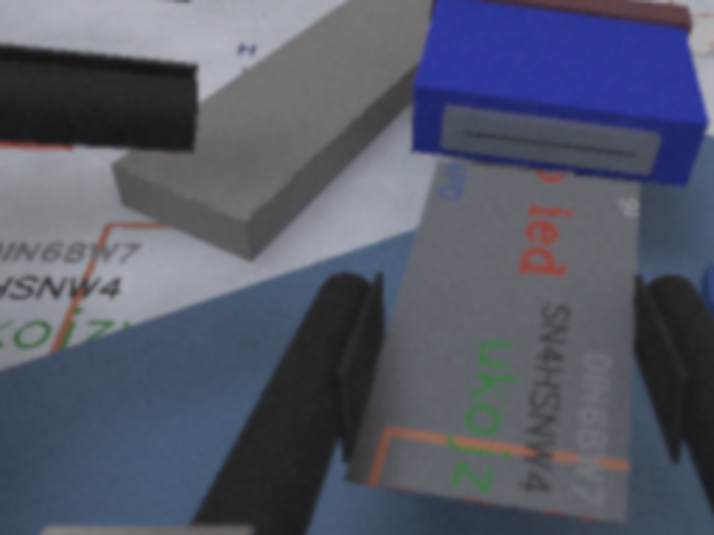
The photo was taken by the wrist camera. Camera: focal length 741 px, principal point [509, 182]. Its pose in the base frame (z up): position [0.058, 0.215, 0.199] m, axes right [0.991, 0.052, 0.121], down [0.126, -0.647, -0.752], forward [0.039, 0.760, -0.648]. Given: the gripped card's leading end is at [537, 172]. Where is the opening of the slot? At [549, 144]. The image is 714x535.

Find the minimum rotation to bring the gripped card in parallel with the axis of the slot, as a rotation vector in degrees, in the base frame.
[-8, 0, 5]

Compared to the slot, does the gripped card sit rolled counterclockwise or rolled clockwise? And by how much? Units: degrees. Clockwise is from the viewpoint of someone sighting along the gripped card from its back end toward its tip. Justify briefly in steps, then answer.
Across its tip, its midline runs from [442, 161] to [634, 183]
Matched to the slot, that would run from [442, 155] to [632, 189]
So it's rolled about 6° counterclockwise
Answer: 6 deg counterclockwise

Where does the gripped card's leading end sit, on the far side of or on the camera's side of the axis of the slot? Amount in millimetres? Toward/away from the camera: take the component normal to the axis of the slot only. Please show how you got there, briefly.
Tip at [537, 172], slot at [549, 144]
Gap along the axis ≈ 33.8 mm
Pushed straight in, it lands at [539, 100]
Its miss has a component of 43.1 px towards the camera
Scale that way ≈ 2.65 px/mm
Offset = 43.1 / 2.65 = 16.3 mm
Answer: 16.3 mm to the camera's side

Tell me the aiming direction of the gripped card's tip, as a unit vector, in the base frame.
[0.08, 0.99, 0.14]

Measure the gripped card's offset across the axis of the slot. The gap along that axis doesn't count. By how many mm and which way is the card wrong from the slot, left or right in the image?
3.2 mm left

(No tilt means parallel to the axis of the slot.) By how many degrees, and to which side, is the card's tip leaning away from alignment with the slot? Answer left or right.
6 degrees, right

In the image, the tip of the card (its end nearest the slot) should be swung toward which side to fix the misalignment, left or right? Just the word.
left

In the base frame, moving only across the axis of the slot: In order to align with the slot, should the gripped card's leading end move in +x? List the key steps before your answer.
Move right ≈ 3.2 mm, along [0.99, 0.00, 0.13]
Move away from the camera ≈ 16.3 mm, along [0.13, 0.00, -0.99]
x: 3.2 × 0.99 + 16.3 × 0.13 = 5.3 mm
Answer: Yes

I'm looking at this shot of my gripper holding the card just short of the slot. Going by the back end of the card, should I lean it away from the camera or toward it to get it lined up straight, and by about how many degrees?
Toward the camera, 7°
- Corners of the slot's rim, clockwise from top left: [465, 131], [632, 152], [631, 156], [465, 135]
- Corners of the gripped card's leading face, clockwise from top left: [442, 160], [634, 181], [633, 184], [442, 163]
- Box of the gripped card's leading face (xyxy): [442, 160, 634, 184]
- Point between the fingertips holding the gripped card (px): [508, 308]
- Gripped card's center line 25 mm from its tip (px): [524, 246]
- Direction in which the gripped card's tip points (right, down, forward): [0.15, -0.73, 0.66]
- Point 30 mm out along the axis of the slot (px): [548, 208]
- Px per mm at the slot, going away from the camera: 2.5
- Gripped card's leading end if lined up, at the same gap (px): [547, 217]
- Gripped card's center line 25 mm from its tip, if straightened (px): [534, 238]
